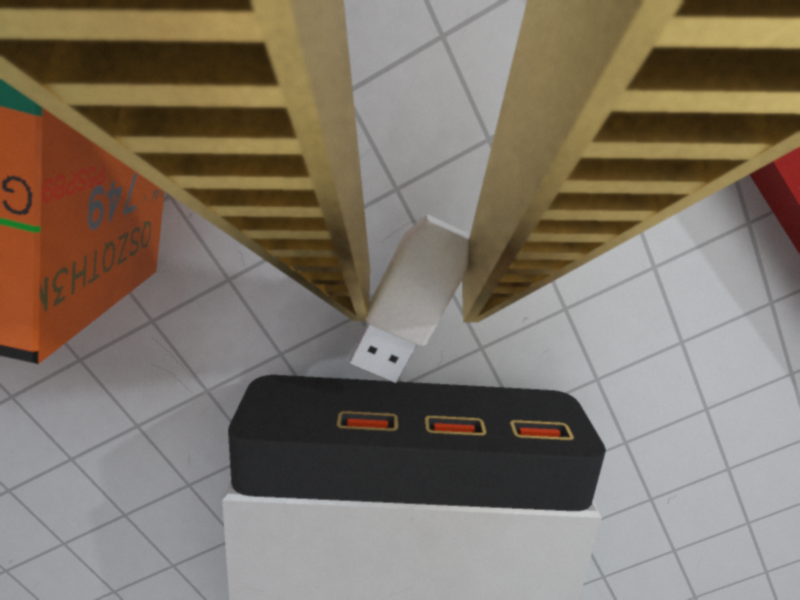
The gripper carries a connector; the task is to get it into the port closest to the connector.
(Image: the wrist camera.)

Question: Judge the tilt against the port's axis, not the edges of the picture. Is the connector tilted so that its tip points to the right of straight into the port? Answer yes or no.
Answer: no
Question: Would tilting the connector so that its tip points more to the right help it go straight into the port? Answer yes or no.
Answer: yes
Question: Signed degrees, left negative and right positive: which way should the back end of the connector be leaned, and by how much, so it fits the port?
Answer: -22°
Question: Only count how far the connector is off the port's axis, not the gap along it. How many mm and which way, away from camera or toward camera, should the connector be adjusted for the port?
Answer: 3.7 mm toward the camera.
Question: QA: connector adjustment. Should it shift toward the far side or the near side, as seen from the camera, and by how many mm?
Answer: Near side, 3.7 mm
